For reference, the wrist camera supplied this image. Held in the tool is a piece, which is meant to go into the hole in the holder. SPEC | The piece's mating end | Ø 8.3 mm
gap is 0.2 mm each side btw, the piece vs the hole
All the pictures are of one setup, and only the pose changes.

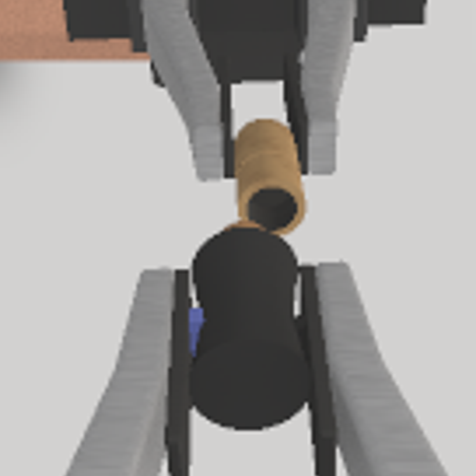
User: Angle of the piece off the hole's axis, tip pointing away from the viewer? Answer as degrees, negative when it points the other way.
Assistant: -2
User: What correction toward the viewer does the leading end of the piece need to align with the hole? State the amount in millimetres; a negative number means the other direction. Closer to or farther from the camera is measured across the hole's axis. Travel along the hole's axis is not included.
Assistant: -1
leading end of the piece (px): (243, 241)

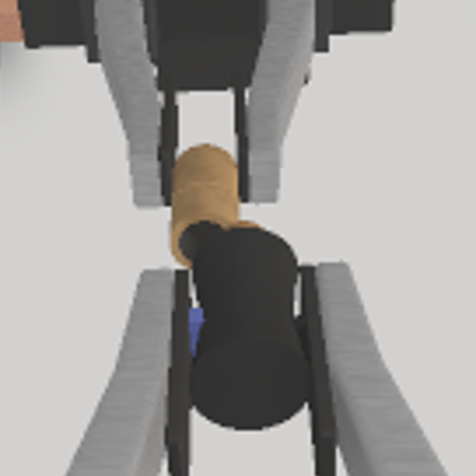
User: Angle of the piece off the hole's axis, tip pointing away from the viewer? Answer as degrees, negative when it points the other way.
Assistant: -1
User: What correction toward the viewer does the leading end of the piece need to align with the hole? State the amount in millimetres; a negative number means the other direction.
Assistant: -2
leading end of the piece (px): (243, 241)

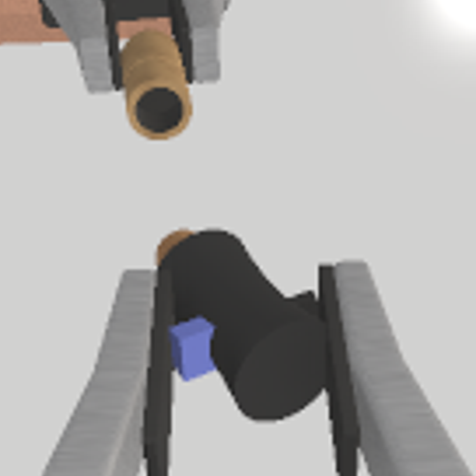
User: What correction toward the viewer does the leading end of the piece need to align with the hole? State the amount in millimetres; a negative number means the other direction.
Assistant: 10
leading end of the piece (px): (177, 252)

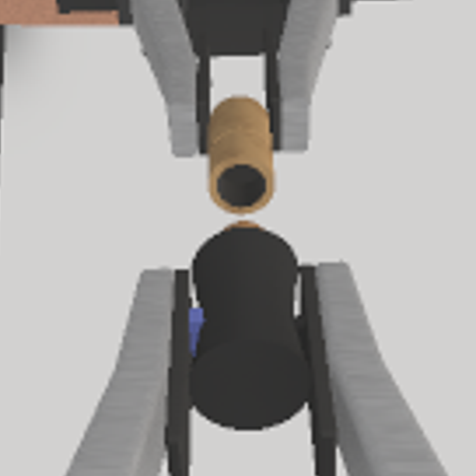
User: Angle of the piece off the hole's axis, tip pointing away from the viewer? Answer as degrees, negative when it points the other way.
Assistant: 0
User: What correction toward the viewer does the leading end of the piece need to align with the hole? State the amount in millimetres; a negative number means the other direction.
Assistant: 0
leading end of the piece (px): (243, 241)

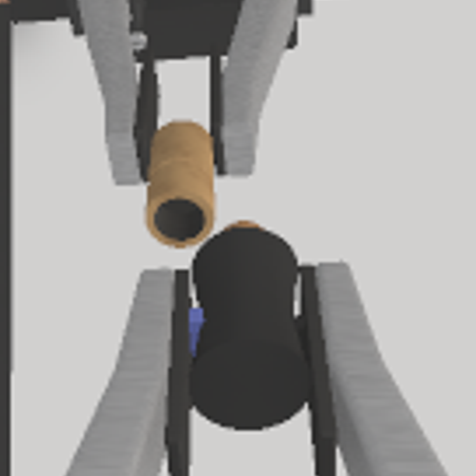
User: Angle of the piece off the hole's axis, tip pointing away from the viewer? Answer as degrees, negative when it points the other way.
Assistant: 2
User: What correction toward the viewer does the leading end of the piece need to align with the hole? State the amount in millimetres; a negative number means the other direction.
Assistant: -2
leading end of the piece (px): (243, 241)

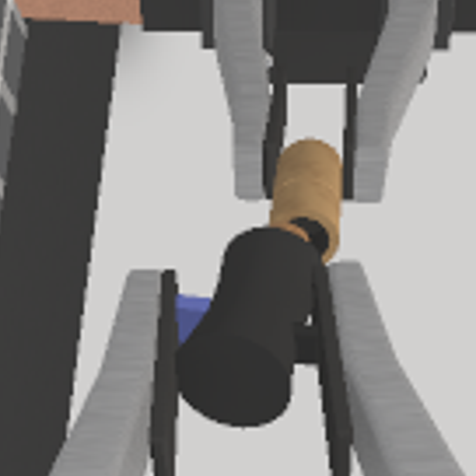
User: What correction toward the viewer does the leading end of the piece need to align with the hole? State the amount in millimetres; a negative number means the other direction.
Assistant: 0
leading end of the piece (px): (285, 243)

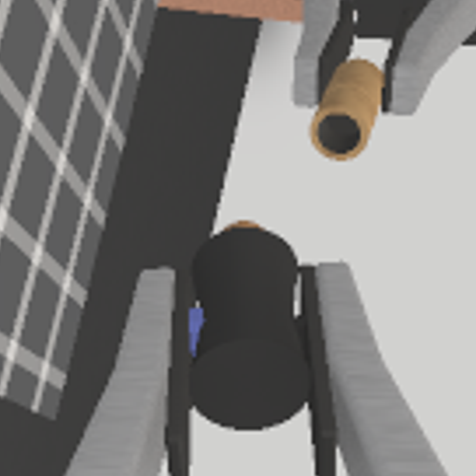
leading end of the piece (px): (243, 241)

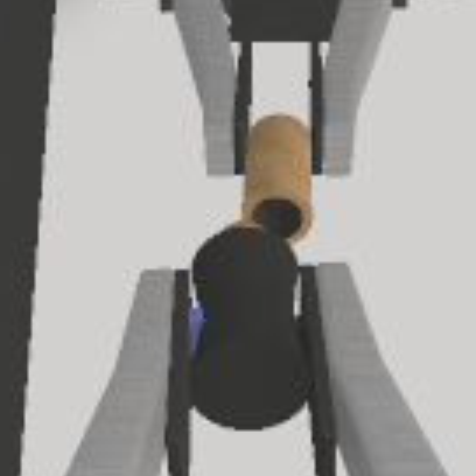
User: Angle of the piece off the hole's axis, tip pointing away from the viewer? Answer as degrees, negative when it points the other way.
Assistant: 4
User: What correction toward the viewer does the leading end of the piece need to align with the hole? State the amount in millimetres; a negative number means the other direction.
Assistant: 0
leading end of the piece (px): (243, 241)
